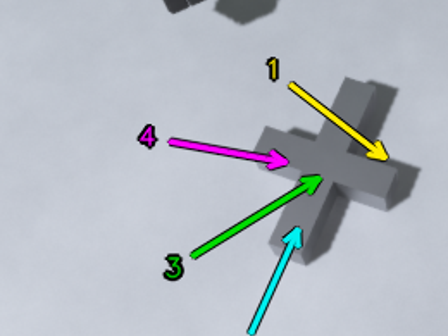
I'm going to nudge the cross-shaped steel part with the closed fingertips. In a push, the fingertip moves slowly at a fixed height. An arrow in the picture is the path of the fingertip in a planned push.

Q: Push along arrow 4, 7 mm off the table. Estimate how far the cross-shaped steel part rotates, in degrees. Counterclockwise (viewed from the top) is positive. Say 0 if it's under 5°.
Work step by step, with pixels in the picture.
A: The push goes from (171, 141) to (284, 162).
In the picture, it goes mostly right.
The center of mass is at (326, 169).
The push's line passes through the center of mass.
Pushing right, through the center of mass, slides it with almost no turn.
Answer: 0
